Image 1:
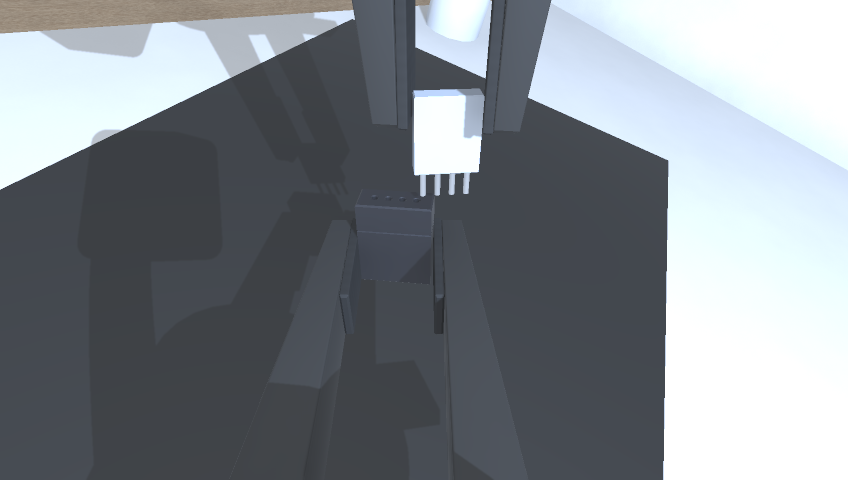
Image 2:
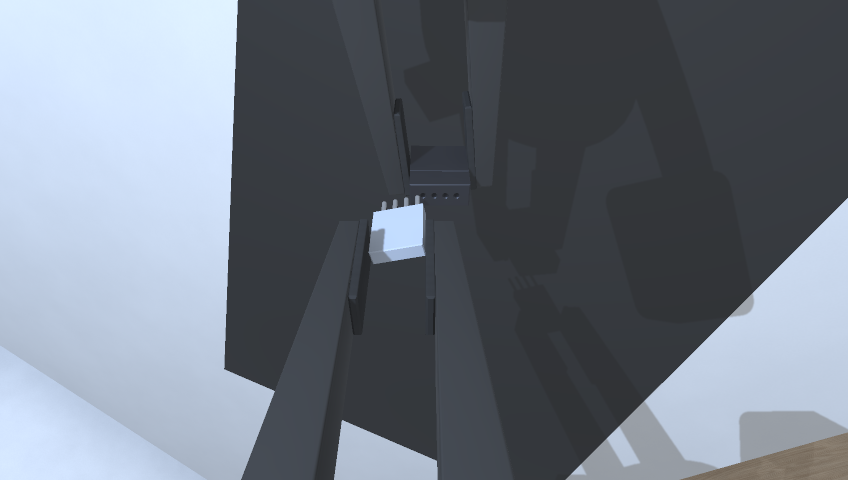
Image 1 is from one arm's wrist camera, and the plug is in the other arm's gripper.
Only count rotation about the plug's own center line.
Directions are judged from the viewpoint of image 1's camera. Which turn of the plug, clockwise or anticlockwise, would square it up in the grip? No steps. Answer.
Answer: Clockwise

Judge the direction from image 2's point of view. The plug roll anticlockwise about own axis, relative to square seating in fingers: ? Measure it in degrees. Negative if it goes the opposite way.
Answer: 12.6

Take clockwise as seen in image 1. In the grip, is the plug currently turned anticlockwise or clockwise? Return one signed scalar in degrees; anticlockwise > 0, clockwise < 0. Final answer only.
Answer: 12.6

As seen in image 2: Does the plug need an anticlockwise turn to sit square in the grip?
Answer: No
